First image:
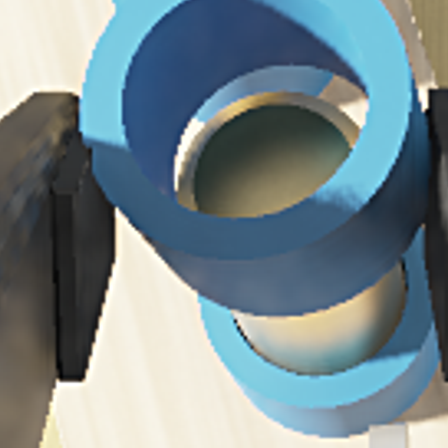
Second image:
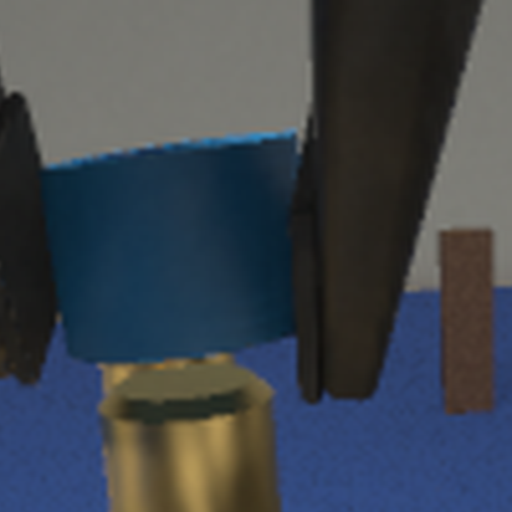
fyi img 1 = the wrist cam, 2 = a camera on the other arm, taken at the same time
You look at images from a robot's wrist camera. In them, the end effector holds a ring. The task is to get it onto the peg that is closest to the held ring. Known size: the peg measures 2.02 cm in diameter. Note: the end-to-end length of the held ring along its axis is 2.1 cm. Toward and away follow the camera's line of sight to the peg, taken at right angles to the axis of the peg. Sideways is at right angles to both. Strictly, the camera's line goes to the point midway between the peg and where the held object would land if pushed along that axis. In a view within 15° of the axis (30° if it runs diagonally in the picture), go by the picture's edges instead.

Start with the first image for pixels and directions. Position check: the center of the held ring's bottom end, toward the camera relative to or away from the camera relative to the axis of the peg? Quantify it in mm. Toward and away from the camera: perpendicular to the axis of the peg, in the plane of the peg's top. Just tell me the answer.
Toward, 1.2 mm

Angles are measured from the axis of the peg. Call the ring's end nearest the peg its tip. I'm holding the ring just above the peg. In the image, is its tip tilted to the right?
Yes

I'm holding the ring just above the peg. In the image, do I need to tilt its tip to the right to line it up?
No

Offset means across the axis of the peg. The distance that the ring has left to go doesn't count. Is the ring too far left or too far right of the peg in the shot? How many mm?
Right, 1.2 mm
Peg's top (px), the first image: [275, 182]
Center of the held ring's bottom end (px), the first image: [284, 170]
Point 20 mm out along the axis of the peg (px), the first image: [248, 114]
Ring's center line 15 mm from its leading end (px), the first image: [256, 119]
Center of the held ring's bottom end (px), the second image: [191, 332]
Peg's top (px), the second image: [183, 381]
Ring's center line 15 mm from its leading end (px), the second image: [173, 200]
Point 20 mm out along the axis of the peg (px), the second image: [169, 207]
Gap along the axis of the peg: 5.8 mm
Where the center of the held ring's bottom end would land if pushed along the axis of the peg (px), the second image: [195, 382]
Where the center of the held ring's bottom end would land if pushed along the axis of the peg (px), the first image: [291, 188]

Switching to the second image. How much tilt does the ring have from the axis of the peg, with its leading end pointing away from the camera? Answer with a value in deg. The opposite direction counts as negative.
-1
